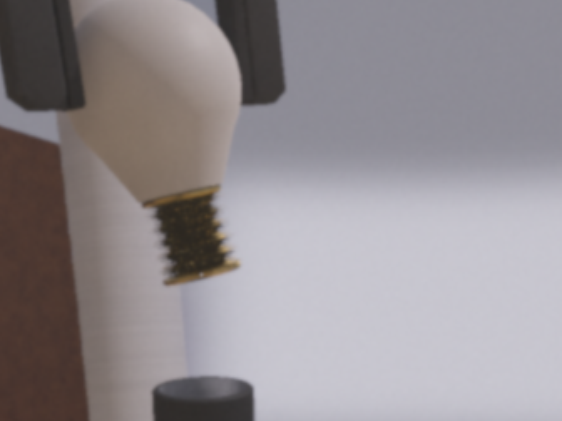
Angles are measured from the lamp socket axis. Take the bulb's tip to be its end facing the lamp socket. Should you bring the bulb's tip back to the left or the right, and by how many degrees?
The left, 13.3°
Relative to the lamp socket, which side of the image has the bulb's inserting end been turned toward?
Right
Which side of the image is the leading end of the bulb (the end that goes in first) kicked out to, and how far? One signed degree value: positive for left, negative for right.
-13.3°
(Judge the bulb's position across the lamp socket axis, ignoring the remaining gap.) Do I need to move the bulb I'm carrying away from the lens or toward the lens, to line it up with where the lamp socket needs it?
I need to move it toward the lens.
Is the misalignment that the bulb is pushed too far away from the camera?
Yes
